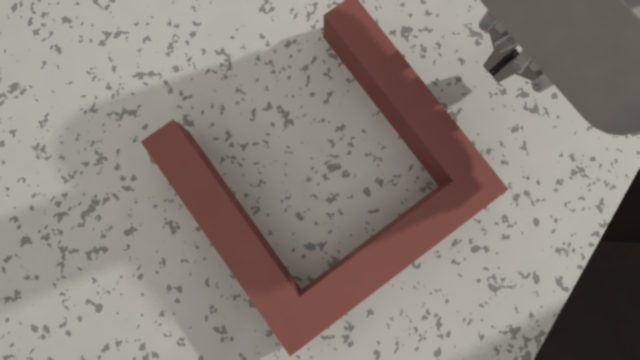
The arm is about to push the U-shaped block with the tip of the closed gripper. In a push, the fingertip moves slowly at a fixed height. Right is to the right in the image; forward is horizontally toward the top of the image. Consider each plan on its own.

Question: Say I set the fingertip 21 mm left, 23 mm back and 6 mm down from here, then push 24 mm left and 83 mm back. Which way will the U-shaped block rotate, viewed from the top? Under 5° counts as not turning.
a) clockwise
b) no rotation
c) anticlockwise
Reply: a

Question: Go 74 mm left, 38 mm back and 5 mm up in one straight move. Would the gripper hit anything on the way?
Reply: Yes

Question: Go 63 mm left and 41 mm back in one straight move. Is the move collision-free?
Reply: No

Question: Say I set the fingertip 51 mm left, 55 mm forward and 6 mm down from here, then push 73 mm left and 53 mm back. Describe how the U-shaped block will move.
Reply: It slides, and turns counterclockwise by about 20° (seen from above).

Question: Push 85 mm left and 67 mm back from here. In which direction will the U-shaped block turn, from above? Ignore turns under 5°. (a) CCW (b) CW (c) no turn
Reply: c

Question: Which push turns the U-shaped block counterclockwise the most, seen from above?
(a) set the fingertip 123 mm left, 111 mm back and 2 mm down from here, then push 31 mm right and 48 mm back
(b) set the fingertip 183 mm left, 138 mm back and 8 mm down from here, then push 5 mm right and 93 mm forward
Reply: (a)
